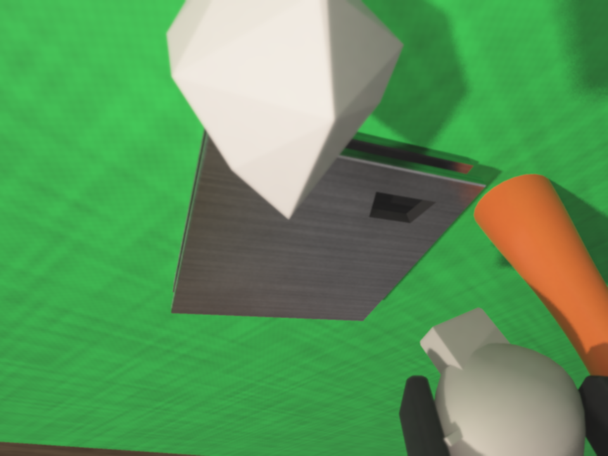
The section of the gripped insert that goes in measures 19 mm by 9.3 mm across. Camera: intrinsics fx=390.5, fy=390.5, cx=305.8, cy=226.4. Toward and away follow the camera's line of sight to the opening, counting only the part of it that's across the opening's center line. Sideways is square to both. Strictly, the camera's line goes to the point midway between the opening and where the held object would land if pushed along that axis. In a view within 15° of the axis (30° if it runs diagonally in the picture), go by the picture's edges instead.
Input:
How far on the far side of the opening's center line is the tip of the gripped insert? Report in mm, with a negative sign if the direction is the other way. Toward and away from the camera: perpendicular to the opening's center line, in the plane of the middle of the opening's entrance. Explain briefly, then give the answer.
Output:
Tip at [446, 325], opening at [398, 208]
Gap along the axis ≈ 30.1 mm
Pushed straight in, it lands at [408, 233]
Its miss has a component of 27.0 px away from the camera
Scale that way ≈ 2.08 px/mm
Offset = 27.0 / 2.08 = 13.0 mm
=> 13.0
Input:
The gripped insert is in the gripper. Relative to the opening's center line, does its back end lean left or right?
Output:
Right
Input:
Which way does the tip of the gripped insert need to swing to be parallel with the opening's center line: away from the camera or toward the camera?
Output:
Away
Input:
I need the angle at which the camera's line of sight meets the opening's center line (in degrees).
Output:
51
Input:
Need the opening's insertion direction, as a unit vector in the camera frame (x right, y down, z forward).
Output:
[-0.14, -0.75, 0.64]
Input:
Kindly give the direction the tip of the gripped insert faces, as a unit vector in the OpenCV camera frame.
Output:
[-0.46, -0.74, 0.50]
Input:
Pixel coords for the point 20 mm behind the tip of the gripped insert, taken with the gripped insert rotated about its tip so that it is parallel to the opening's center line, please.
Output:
[480, 409]
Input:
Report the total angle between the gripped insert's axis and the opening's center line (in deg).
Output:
20
